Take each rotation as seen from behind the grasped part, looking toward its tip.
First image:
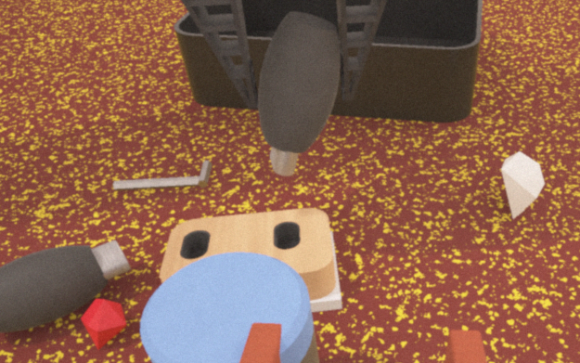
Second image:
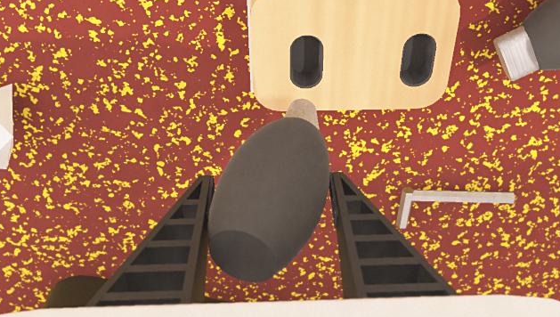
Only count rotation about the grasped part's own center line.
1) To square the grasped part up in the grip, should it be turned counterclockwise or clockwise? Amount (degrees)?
Clockwise, 9°
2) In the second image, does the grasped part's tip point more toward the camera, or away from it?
Away
